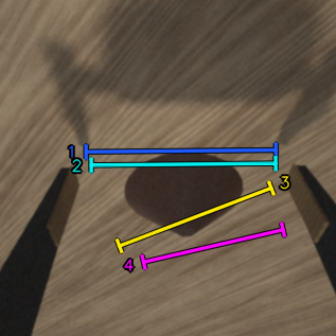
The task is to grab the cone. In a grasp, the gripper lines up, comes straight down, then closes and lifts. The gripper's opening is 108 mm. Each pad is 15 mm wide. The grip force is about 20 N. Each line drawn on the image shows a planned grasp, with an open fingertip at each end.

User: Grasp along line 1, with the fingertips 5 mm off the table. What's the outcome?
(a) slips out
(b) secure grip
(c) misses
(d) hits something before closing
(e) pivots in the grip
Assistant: c
